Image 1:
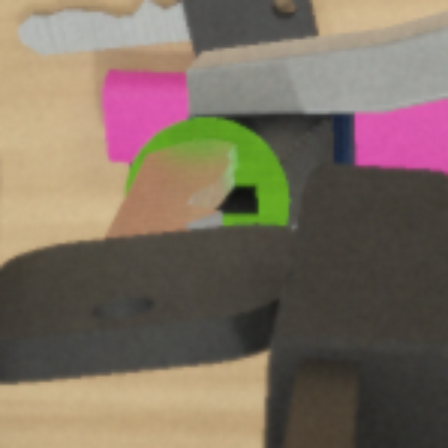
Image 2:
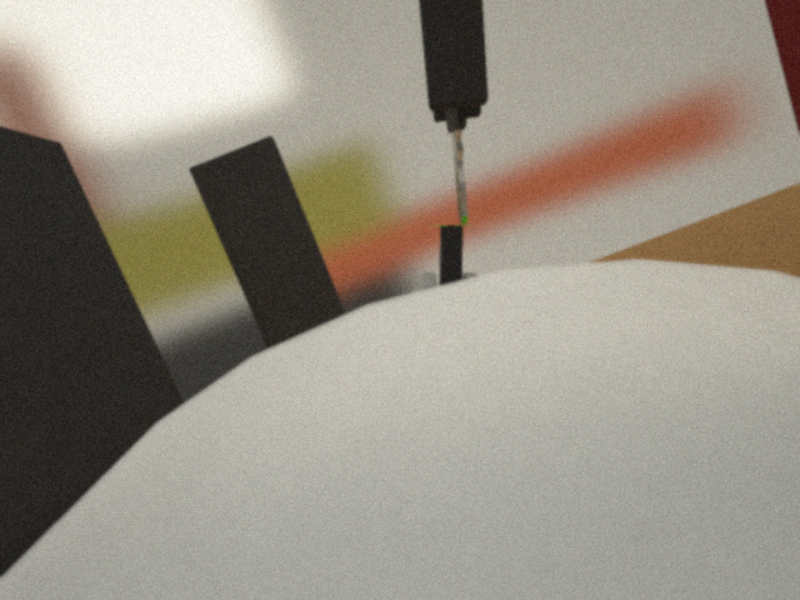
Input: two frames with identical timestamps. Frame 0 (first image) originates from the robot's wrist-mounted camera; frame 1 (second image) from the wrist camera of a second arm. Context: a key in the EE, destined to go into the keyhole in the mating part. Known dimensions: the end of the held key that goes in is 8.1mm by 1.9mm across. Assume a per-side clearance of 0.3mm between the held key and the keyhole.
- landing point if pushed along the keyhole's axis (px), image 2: (463, 225)
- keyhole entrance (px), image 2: (451, 225)
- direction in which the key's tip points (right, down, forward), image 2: [0.11, 0.96, 0.27]
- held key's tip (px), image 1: (201, 150)

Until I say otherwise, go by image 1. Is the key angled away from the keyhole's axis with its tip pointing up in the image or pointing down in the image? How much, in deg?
up, 6°

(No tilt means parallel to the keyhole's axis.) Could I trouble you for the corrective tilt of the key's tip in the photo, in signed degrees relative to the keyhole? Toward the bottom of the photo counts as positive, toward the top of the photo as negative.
+6°
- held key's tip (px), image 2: (463, 223)

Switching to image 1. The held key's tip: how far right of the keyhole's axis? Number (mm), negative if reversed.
-0.3
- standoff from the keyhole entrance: 0.5 mm
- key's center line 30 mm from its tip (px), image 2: (456, 127)

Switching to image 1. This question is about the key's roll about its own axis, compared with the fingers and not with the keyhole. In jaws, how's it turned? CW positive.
-10°

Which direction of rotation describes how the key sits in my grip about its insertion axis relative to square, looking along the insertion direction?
Counterclockwise
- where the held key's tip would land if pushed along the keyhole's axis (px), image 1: (202, 149)
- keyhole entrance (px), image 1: (206, 200)

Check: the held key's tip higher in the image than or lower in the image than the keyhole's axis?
higher

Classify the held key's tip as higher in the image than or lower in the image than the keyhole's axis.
higher

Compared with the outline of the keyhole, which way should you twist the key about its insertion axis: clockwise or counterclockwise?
Twist it clockwise.

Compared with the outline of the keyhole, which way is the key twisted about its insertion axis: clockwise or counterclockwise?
It's twisted counterclockwise.
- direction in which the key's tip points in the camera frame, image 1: [0.03, -0.18, 0.98]
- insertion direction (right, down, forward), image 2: [0.00, 0.98, 0.18]
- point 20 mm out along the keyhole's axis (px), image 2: (451, 162)
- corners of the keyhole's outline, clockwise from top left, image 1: (155, 185), (257, 185), (258, 215), (156, 215)
